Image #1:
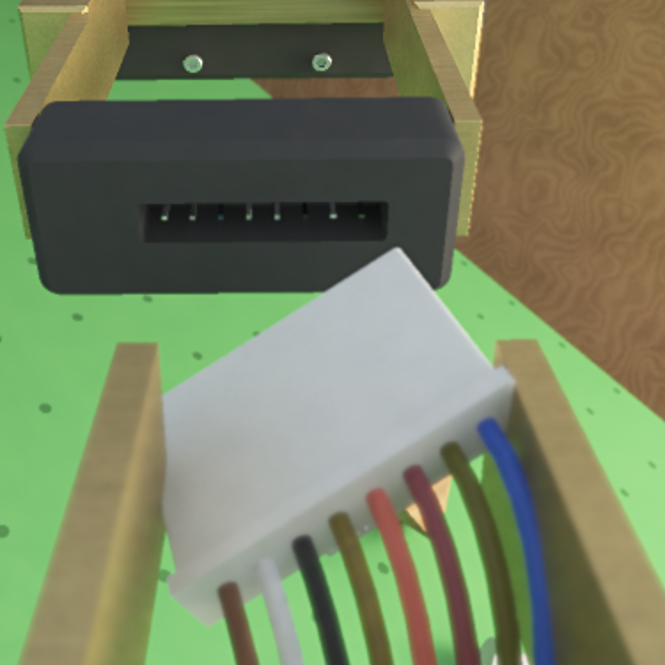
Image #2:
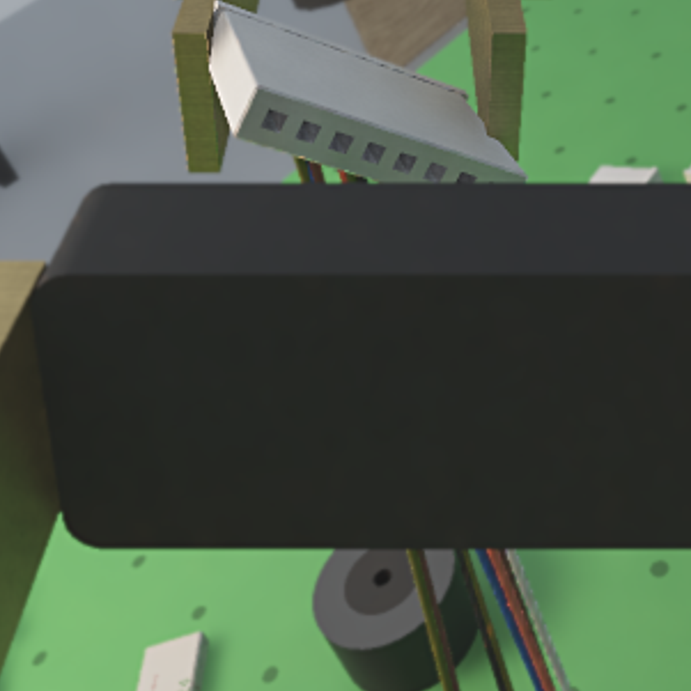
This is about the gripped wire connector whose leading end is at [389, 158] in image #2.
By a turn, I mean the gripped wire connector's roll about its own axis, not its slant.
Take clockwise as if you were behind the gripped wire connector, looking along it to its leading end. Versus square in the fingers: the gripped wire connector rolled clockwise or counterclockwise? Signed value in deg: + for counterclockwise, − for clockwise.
+27
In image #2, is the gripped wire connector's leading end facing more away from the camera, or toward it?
Toward
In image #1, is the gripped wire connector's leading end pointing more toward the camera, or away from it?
Away
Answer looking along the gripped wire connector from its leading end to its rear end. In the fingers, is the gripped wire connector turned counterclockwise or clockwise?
Clockwise
